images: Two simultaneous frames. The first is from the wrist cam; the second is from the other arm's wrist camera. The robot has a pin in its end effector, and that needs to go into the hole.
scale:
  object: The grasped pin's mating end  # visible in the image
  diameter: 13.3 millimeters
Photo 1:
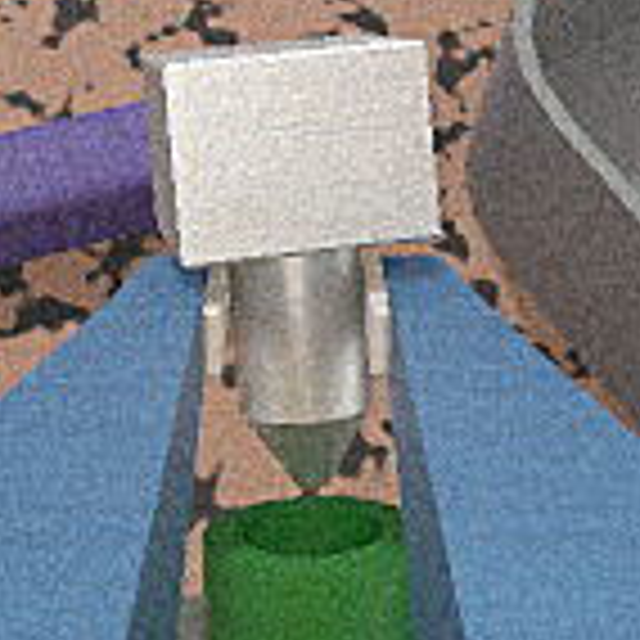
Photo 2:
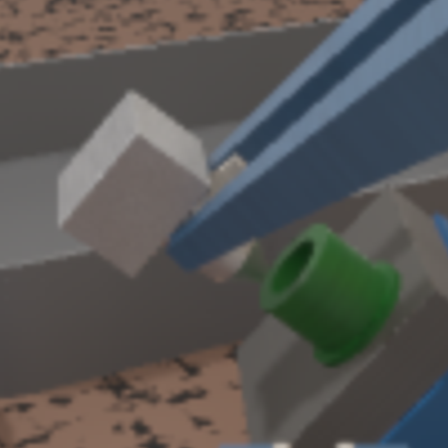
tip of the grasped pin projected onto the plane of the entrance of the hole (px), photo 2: [274, 283]
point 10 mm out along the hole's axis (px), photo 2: [255, 238]
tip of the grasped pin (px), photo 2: [264, 275]
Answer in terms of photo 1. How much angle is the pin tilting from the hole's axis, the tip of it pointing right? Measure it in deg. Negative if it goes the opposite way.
3
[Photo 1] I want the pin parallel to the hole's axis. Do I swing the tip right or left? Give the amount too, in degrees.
left, 3°
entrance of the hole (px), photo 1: [312, 531]
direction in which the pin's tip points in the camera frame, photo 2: [0.75, 0.54, 0.39]
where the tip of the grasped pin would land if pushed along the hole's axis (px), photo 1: [314, 511]
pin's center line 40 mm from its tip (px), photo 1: [277, 84]
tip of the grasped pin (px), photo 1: [313, 483]
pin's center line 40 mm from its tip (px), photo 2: [109, 166]
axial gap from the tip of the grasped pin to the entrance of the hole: 2.8 mm
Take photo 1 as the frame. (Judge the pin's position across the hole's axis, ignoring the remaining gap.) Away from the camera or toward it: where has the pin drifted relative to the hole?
Away from it
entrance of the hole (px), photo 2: [292, 266]
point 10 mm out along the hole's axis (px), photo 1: [308, 428]
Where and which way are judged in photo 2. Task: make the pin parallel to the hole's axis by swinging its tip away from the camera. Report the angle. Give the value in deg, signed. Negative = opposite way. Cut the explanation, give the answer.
-2
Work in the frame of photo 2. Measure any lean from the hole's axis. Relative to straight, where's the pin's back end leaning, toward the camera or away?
It's leaning toward the camera.
